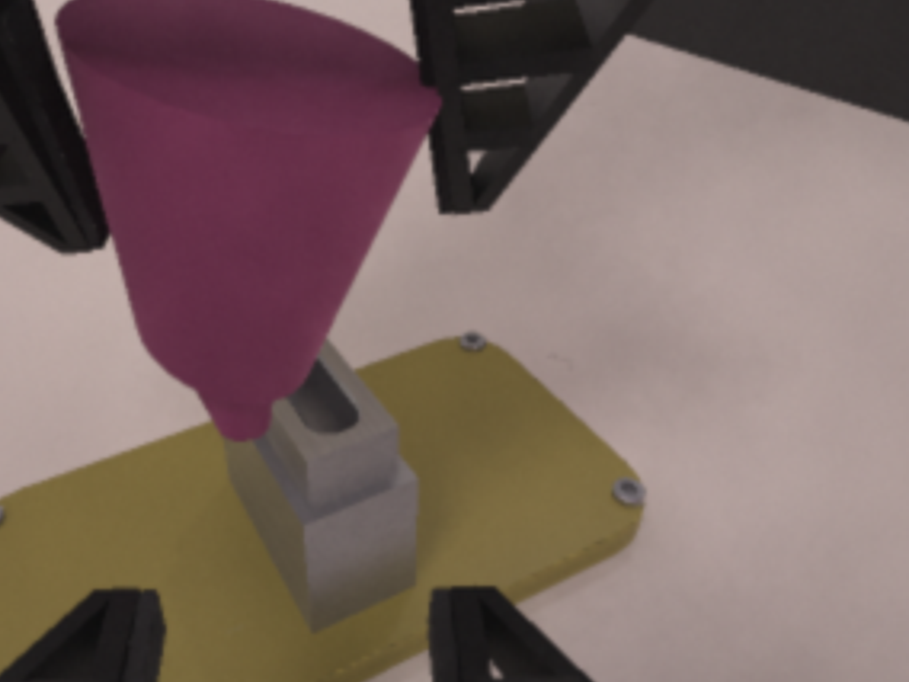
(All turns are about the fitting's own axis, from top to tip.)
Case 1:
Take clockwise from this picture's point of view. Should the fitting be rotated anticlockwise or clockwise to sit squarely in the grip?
Clockwise
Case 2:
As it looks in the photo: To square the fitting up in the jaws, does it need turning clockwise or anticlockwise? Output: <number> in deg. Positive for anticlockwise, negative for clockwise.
-33.6
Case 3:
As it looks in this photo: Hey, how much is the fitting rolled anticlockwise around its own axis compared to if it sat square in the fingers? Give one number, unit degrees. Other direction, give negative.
33.6
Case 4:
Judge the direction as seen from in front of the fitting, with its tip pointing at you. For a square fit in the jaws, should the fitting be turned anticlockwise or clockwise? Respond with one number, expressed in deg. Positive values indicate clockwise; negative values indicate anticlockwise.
-33.6
